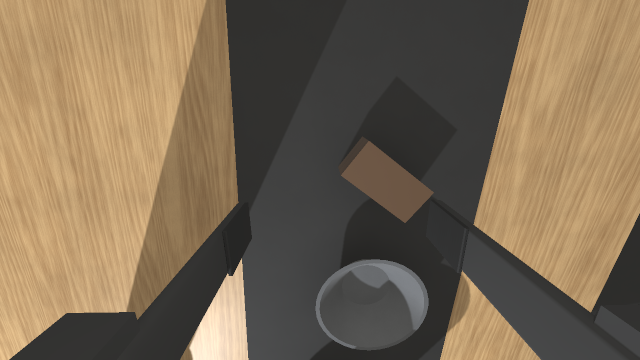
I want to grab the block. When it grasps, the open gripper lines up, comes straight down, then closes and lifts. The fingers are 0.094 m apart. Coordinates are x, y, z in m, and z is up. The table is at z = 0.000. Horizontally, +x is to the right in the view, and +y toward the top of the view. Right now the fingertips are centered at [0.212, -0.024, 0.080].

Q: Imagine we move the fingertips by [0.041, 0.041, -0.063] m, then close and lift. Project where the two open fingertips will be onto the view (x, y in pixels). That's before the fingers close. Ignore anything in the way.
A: [325, 131] and [453, 129]

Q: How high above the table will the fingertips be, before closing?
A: 0.017 m

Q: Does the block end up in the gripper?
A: No.

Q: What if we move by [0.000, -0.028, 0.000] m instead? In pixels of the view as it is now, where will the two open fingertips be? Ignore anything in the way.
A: [254, 266] and [421, 263]

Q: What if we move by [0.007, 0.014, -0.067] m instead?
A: [281, 165] and [401, 163]
